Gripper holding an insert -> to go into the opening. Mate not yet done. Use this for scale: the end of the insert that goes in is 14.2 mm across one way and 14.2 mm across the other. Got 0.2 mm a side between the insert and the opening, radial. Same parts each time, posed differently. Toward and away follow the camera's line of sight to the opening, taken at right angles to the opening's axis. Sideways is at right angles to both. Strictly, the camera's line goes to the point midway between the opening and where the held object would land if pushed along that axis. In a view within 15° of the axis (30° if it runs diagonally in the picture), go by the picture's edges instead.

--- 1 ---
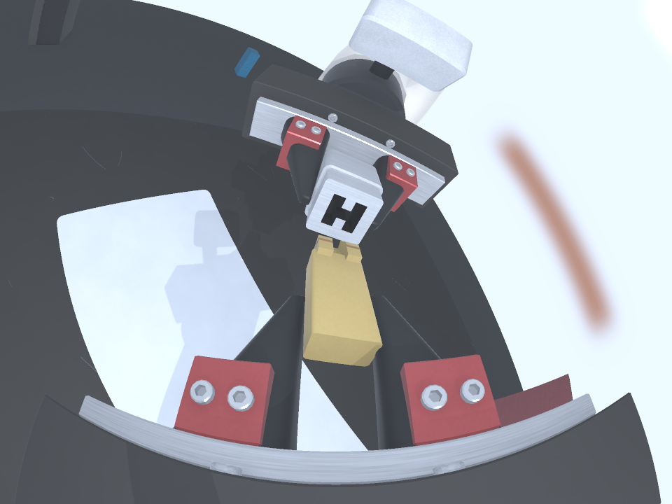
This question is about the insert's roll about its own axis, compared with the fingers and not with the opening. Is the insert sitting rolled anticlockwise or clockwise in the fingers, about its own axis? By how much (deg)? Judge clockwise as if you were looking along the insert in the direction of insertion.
Clockwise, 18 degrees

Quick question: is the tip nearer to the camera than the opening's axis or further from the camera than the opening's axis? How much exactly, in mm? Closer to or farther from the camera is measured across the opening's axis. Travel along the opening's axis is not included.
Further, 4 mm

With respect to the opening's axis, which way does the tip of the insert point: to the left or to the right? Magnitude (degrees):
Left, 4 degrees
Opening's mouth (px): (343, 214)

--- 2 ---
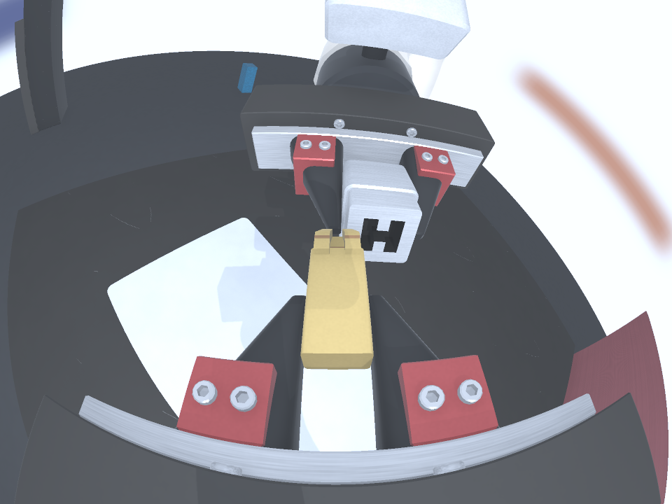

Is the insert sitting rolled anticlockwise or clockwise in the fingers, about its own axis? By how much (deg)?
0 degrees

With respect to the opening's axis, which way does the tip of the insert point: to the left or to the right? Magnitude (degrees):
0 degrees
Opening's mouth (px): (381, 236)

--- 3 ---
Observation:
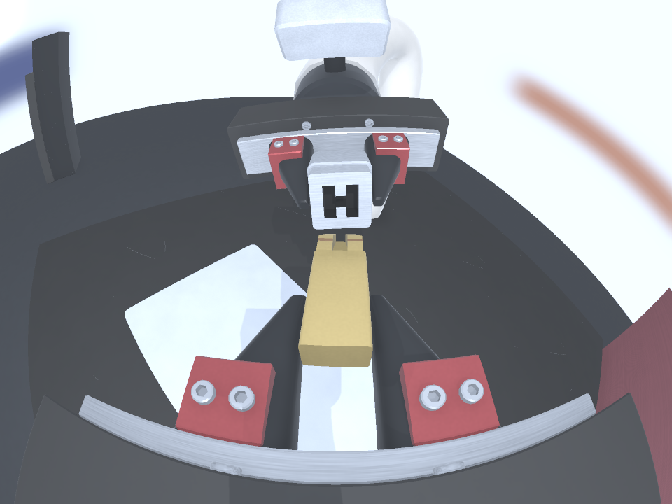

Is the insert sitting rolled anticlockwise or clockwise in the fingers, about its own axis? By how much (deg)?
0 degrees

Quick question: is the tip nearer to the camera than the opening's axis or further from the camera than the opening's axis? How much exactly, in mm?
Further, 8 mm

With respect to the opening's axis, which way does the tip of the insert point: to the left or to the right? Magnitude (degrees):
Right, 2 degrees
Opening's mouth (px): (341, 201)

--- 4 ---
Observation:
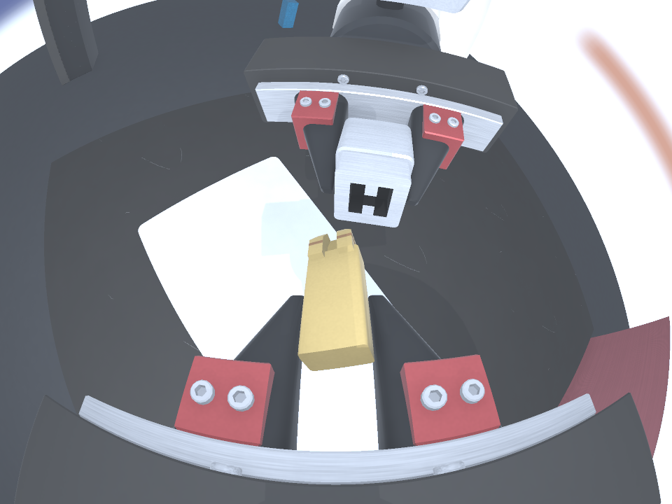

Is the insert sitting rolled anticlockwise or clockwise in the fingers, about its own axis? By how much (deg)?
Anticlockwise, 17 degrees

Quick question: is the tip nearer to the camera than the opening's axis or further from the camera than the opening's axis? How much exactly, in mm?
Further, 10 mm

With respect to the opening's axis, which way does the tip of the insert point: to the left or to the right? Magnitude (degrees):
Left, 8 degrees
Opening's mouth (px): (369, 200)

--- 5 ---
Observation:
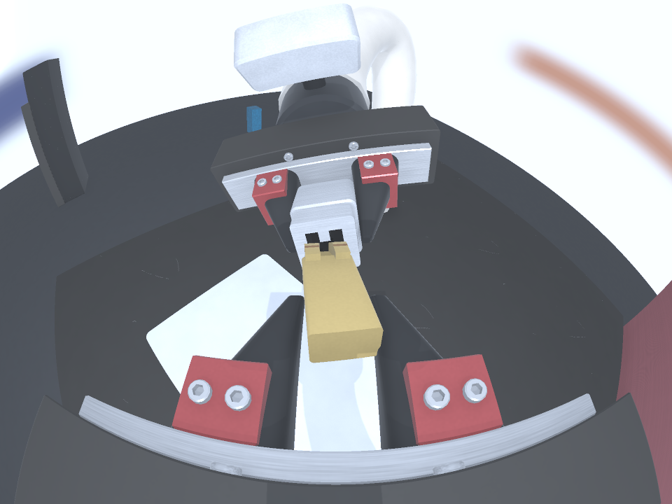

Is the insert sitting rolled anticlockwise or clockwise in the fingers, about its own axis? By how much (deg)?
Clockwise, 1 degree

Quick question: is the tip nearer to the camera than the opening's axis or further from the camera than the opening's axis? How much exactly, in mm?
Nearer, 3 mm

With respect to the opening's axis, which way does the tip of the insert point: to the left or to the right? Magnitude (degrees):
Left, 8 degrees
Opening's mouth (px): (326, 246)

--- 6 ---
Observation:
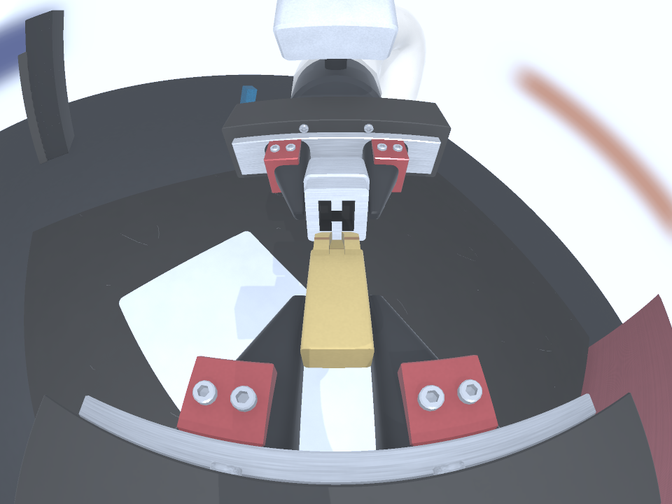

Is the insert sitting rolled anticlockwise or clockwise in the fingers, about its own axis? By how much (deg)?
0 degrees

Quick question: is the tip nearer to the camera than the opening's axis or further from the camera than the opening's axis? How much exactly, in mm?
0 mm

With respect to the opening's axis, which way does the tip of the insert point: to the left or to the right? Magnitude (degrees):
0 degrees
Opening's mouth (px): (336, 216)

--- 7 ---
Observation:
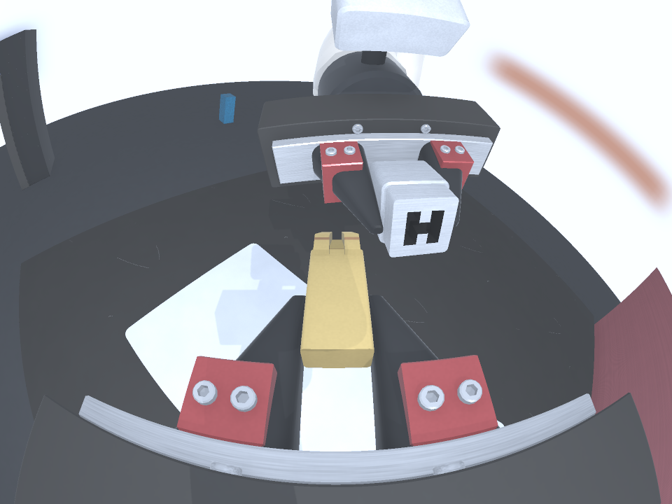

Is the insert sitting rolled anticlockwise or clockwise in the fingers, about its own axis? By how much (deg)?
0 degrees

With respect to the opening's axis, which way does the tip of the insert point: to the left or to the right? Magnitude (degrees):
Right, 5 degrees
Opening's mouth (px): (423, 228)

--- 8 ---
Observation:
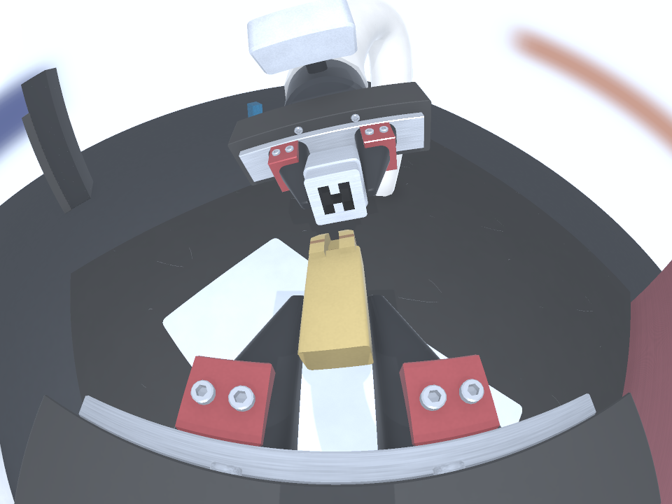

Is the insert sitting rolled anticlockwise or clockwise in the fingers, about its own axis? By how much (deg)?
Anticlockwise, 12 degrees

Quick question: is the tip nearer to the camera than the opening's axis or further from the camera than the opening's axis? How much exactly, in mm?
0 mm

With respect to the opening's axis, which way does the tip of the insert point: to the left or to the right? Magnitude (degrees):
0 degrees
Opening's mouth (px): (336, 198)
